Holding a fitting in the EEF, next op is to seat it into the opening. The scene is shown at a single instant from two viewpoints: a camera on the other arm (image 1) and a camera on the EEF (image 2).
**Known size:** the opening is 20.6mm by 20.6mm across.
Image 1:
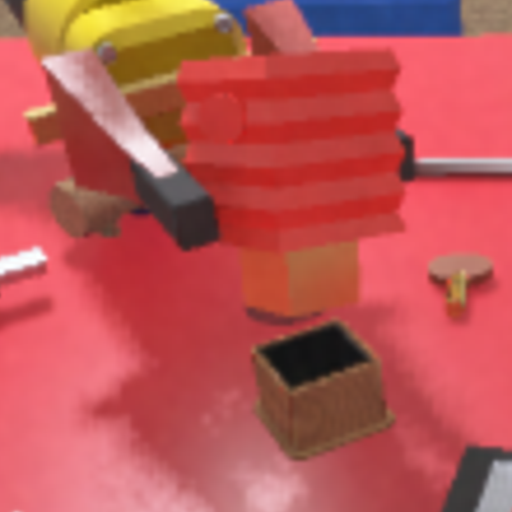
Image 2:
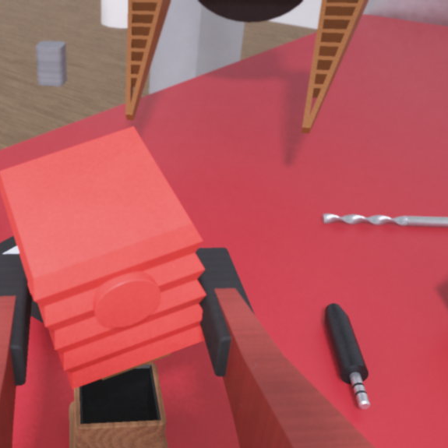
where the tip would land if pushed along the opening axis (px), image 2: [124, 383]
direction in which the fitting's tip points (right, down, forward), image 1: [0.06, 0.95, 0.31]
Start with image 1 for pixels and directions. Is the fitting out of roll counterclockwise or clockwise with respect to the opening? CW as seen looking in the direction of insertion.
counterclockwise
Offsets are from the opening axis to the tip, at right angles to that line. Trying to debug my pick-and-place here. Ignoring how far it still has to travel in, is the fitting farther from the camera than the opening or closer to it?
Closer
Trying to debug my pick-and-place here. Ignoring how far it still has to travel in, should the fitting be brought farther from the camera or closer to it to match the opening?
Farther
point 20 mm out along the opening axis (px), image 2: [118, 339]
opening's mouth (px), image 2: [117, 392]
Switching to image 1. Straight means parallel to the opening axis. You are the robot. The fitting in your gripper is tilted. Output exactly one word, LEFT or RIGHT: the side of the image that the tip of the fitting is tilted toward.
LEFT
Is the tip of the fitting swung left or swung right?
It's swung left.
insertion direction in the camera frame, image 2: [-0.01, 0.82, 0.58]
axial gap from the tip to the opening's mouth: 16.3 mm
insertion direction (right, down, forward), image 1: [0.12, 0.81, 0.58]
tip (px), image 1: [302, 304]
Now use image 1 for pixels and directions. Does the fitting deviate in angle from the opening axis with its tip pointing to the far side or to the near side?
near side
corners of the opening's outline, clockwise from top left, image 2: [81, 369], [149, 366], [158, 418], [82, 422]
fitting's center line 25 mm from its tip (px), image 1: [294, 194]
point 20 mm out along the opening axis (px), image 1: [302, 281]
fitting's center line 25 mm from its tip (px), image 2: [111, 285]
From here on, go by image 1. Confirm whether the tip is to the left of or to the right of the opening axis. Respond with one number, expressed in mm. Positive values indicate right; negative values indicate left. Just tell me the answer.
-0.9
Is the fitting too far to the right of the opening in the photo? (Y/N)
N
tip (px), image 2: [125, 340]
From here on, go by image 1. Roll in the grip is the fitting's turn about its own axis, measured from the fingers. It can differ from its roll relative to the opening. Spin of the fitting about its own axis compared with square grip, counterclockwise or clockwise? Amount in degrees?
14.5° counterclockwise
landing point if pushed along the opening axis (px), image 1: [311, 363]
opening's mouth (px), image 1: [313, 354]
